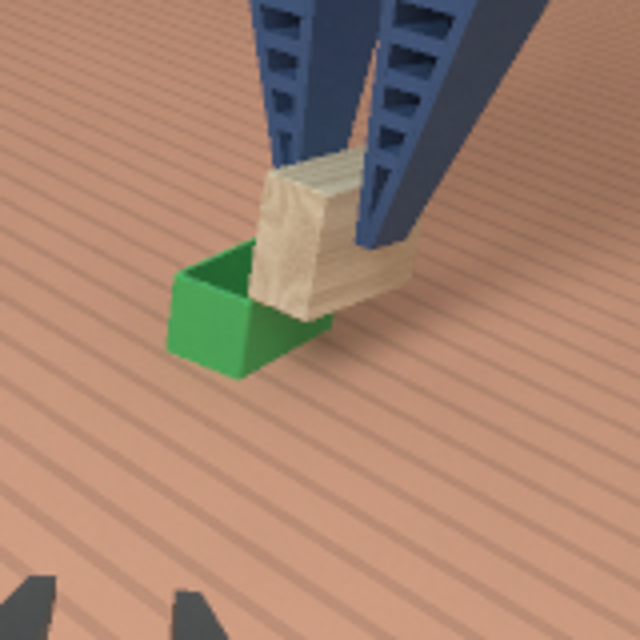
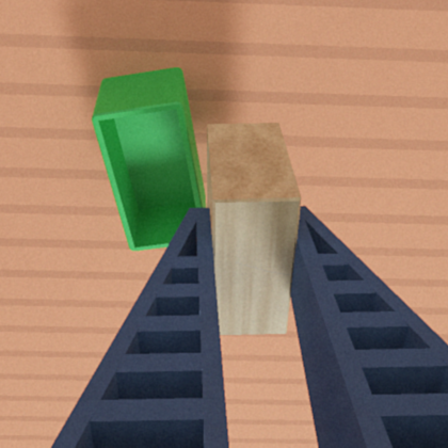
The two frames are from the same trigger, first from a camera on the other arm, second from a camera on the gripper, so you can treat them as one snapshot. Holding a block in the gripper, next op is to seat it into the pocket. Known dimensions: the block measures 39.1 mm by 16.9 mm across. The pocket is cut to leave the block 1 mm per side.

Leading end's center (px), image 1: (330, 290)
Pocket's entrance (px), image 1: (261, 263)
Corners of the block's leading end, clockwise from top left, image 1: (250, 297), (353, 261), (407, 284), (304, 322)
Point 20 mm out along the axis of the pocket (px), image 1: (273, 182)
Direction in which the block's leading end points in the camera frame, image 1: [-0.08, 0.83, 0.54]
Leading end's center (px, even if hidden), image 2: (240, 188)
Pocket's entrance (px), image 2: (153, 184)
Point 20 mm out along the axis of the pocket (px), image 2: (150, 237)
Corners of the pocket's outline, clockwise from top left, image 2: (98, 120), (176, 109), (202, 239), (134, 247)
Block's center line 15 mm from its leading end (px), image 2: (246, 228)
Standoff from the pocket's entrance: 0.001 m
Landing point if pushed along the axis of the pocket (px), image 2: (239, 185)
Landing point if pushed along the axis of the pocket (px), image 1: (329, 295)

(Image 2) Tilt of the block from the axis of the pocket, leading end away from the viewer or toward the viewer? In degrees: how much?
0°

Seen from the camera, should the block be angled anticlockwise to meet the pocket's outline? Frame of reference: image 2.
Yes

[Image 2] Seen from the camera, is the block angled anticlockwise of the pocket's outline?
No

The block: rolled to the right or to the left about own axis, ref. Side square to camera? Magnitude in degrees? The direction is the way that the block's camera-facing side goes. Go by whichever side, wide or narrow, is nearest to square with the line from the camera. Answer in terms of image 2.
9° right

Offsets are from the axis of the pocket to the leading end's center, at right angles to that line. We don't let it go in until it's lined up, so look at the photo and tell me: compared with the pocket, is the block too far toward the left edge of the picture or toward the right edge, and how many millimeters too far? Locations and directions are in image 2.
Toward the right edge, 22 mm

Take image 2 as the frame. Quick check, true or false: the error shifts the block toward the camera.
False
